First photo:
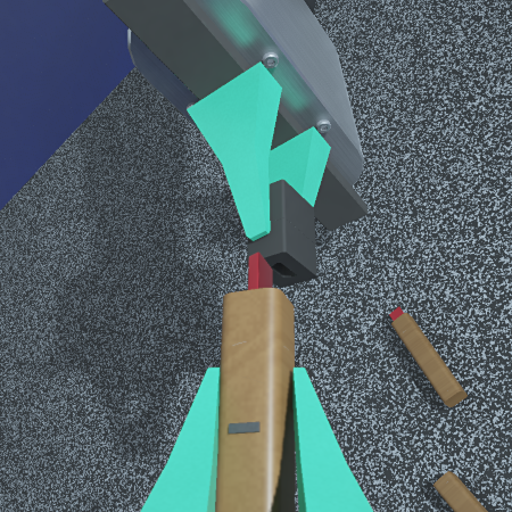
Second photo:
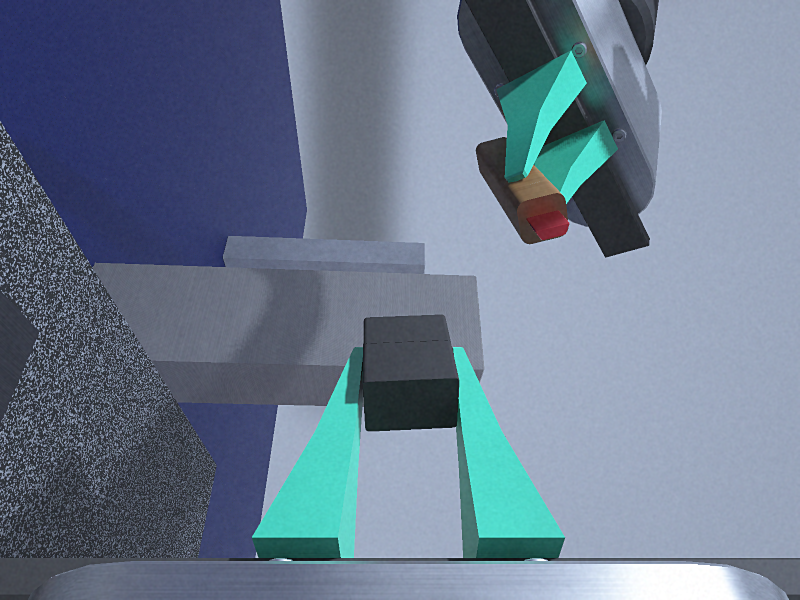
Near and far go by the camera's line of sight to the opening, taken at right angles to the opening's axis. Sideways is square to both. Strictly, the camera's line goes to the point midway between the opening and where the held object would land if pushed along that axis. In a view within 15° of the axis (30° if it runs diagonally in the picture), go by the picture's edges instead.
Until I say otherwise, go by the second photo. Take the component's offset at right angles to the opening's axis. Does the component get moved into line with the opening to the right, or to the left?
left
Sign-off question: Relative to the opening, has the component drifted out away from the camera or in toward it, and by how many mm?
In toward the camera, 2.6 mm
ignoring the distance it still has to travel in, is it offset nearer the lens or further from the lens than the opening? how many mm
nearer the lens, 2.6 mm
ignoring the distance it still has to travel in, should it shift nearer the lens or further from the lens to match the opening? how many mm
further from the lens, 2.6 mm
